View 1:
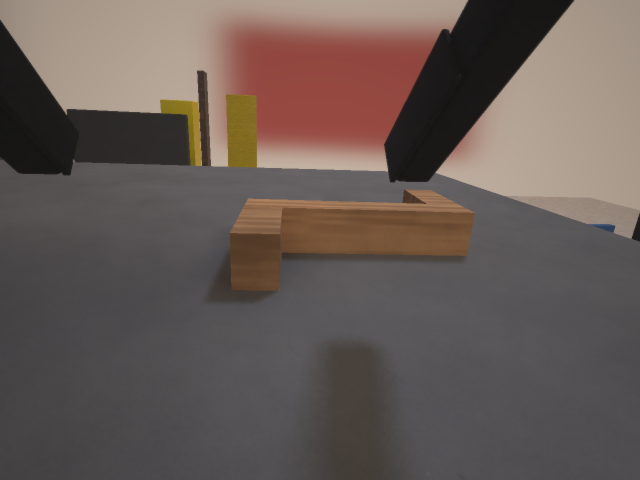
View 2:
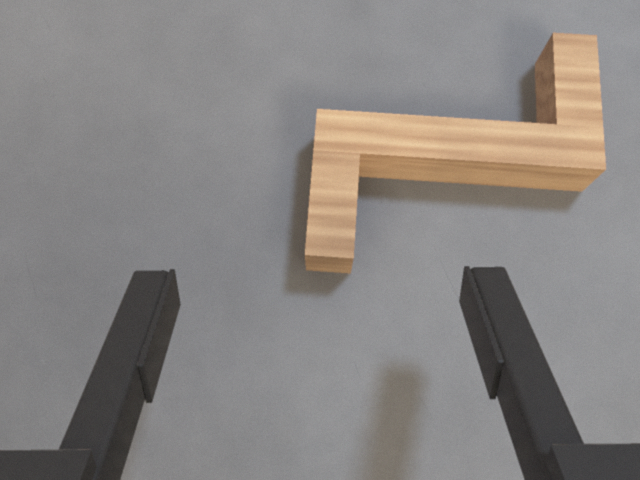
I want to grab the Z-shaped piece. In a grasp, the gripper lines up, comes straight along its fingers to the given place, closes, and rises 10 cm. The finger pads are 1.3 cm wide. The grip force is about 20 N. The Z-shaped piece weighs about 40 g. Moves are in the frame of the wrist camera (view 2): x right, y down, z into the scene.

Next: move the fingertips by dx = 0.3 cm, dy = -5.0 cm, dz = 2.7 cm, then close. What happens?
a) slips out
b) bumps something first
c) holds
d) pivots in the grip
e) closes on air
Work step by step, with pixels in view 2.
Open fingertips: (203, 134) and (450, 131)
Their height above the table: 3.7 cm
Way in: clear.
Between the pads: nothing. They close 1.4 cm to the side of it.
Answer: e

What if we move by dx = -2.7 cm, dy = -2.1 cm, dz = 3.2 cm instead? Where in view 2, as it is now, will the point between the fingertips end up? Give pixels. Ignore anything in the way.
(241, 219)

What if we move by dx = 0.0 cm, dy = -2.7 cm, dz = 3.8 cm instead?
(319, 203)

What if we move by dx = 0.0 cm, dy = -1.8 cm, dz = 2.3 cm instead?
(319, 226)

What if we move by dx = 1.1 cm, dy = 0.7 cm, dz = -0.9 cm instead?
(357, 311)

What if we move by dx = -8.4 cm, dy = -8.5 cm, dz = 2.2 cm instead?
(66, 25)

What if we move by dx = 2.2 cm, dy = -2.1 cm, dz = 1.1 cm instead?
(390, 214)

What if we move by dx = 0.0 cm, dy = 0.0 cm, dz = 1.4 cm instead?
(319, 282)
